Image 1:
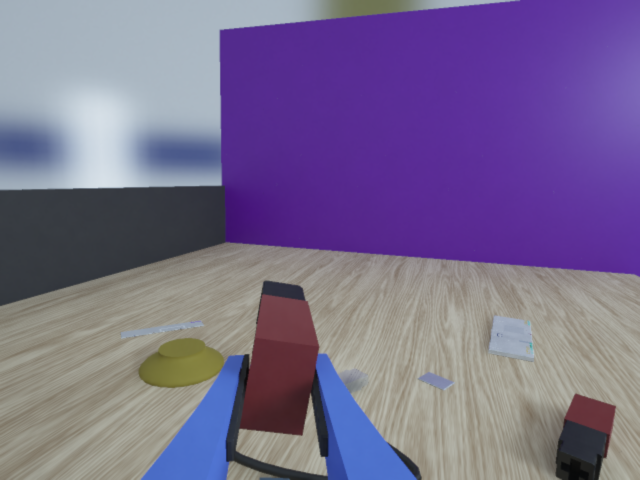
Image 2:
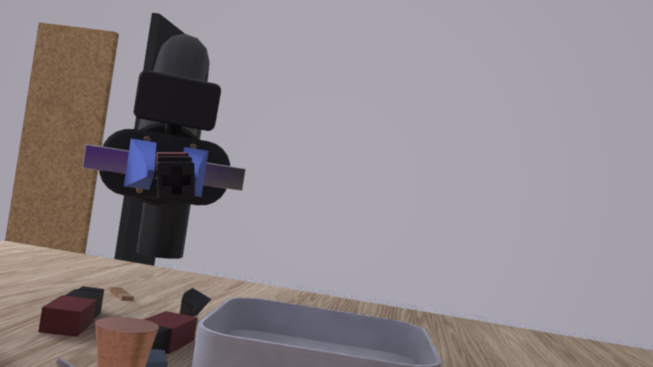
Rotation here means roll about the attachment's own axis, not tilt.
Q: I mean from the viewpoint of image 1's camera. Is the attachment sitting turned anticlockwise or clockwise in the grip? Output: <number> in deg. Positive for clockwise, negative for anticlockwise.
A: 9
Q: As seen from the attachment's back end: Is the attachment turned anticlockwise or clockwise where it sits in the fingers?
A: Clockwise
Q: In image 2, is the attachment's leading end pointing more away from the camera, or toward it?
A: Toward
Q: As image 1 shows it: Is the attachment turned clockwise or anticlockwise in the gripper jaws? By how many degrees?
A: 9° clockwise
